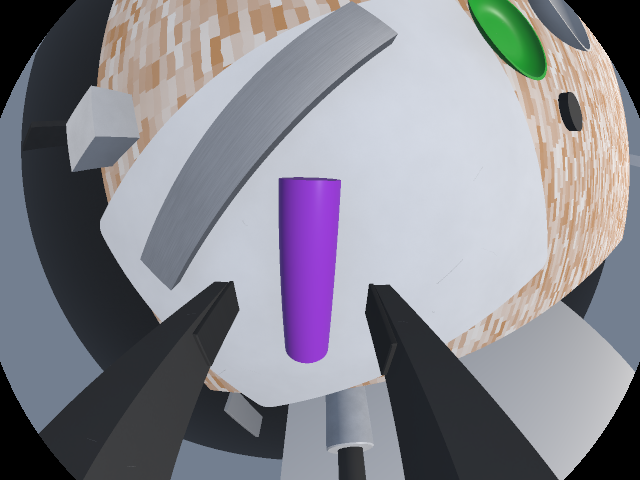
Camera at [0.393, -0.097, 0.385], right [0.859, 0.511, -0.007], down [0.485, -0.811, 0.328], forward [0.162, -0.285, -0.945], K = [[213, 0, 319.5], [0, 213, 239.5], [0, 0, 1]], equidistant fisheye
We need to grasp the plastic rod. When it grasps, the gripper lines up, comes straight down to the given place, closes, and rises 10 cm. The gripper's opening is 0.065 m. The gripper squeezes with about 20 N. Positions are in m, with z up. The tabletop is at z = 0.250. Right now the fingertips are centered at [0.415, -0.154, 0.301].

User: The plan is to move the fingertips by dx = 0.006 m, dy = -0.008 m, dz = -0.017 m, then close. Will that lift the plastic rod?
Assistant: No.

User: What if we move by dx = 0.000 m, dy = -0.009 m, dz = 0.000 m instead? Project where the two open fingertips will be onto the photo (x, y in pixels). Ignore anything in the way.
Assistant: [231, 307] and [355, 311]
